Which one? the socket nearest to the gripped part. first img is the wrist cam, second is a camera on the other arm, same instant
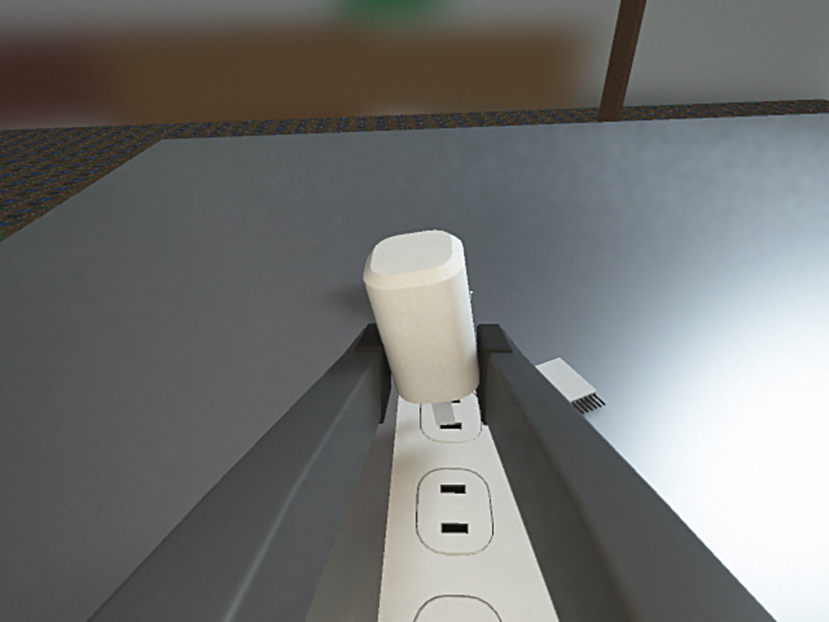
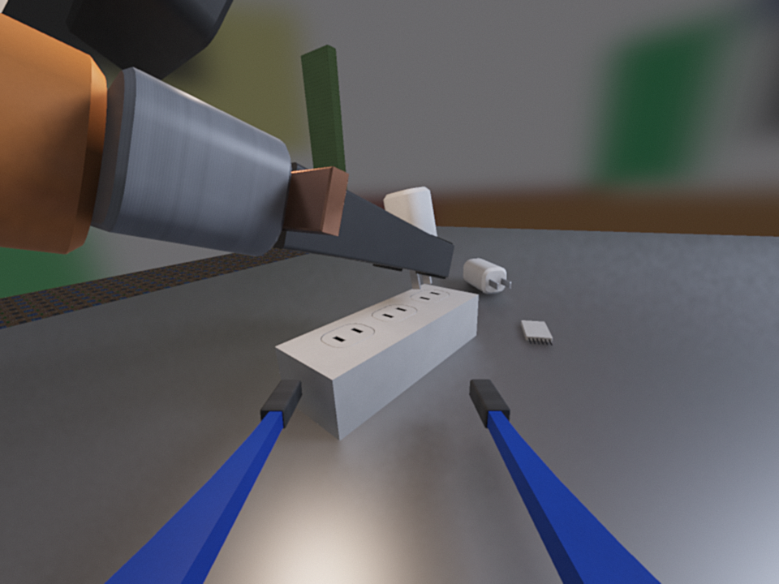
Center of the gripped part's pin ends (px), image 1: (445, 409)
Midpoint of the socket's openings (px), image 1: (450, 412)
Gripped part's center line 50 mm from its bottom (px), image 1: (420, 293)
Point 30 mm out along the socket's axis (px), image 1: (452, 349)
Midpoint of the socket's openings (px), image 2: (429, 295)
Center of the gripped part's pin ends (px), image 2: (422, 286)
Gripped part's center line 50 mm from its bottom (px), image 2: (409, 213)
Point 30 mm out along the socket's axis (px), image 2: (429, 253)
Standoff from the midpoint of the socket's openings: 8.0 mm
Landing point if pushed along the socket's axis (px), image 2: (422, 297)
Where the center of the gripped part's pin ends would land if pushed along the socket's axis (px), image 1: (445, 424)
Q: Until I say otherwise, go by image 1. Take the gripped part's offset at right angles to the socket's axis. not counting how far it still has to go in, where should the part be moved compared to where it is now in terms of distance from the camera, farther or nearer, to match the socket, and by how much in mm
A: farther, 6.0 mm
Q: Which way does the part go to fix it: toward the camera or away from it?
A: Away from the camera, 6.0 mm.
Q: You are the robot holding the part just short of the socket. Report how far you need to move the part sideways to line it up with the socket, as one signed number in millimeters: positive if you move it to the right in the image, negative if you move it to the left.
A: +1.7 mm
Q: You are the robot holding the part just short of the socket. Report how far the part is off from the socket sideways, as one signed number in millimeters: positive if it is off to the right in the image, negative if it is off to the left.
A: -1.7 mm
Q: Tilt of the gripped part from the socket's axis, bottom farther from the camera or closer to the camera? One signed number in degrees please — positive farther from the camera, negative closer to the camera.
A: 3.2
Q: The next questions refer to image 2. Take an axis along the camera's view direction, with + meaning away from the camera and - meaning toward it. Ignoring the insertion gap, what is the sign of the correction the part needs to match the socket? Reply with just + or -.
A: +
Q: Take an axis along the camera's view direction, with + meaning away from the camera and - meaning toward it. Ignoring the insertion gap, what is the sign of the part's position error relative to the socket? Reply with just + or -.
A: -
